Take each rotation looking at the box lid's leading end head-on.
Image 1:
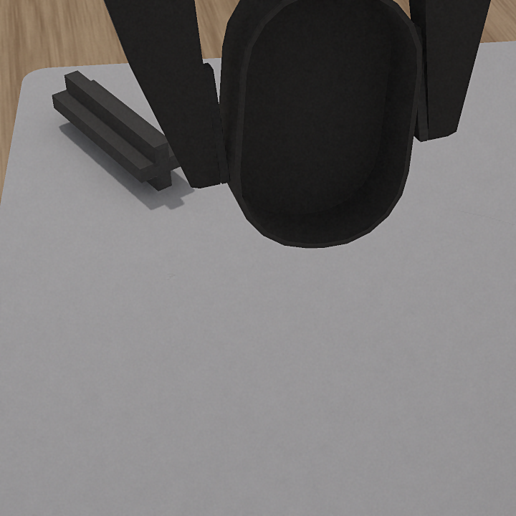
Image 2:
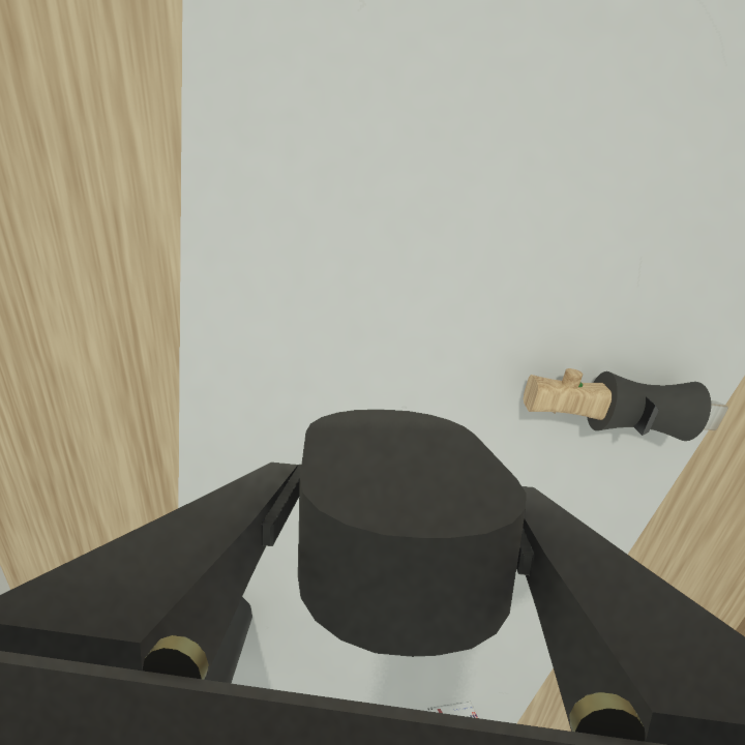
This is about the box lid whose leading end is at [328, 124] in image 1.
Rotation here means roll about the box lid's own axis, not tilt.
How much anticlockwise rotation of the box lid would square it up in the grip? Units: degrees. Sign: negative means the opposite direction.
12
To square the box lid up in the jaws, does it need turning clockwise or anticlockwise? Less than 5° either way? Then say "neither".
anticlockwise
